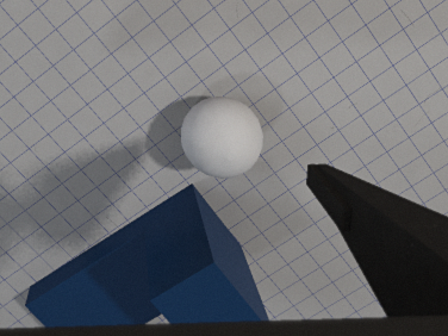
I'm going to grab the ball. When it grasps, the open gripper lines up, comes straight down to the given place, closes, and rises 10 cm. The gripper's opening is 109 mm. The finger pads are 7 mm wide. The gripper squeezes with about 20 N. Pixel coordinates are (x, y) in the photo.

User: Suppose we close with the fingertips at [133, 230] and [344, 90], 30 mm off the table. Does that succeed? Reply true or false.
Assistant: false
